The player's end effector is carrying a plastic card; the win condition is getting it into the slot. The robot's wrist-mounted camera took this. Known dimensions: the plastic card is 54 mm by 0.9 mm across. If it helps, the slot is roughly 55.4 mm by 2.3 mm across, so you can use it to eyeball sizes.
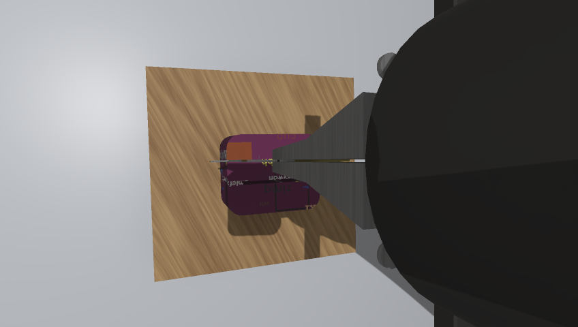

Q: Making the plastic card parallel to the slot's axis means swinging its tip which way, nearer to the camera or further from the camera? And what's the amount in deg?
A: further, 4°
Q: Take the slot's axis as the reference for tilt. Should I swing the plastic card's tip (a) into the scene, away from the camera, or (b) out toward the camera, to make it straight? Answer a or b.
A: a
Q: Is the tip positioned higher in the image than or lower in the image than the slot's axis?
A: higher
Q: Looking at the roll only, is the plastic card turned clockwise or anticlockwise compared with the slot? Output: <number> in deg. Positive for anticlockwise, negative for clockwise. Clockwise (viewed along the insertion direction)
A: -2
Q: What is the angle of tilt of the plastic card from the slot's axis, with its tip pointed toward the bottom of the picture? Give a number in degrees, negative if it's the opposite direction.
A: 4
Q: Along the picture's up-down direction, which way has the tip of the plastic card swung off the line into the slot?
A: Downward
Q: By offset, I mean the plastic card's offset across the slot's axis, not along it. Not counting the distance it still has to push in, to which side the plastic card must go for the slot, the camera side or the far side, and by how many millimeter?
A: To the far side, 31 mm.
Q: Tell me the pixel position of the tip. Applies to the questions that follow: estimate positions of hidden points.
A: (248, 161)
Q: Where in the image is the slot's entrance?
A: (278, 181)
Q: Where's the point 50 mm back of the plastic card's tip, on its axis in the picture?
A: (274, 161)
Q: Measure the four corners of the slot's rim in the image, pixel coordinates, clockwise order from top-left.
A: (243, 181), (310, 177), (310, 180), (243, 184)
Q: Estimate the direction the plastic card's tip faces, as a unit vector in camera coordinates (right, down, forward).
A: [-0.42, 0.01, 0.91]
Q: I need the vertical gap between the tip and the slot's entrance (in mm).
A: 16 mm
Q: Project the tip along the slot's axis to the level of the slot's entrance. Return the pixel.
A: (243, 160)
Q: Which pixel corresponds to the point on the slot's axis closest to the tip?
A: (284, 183)
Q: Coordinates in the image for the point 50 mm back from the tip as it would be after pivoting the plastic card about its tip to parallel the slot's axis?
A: (267, 164)
